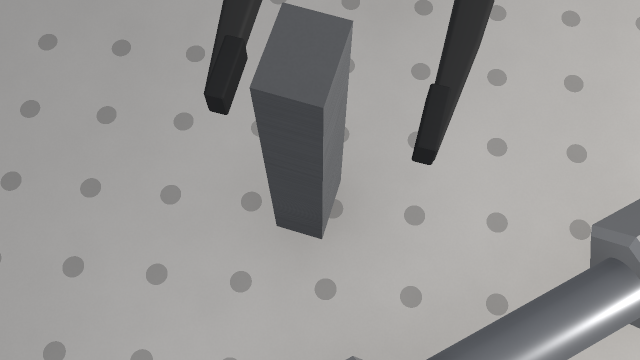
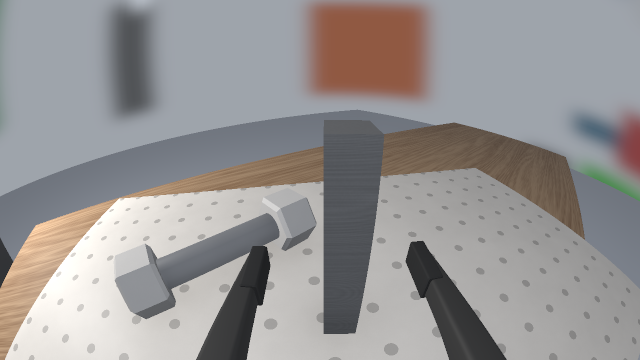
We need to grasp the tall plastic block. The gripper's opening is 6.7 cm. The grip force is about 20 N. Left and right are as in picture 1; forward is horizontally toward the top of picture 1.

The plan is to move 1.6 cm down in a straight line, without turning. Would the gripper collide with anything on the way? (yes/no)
no
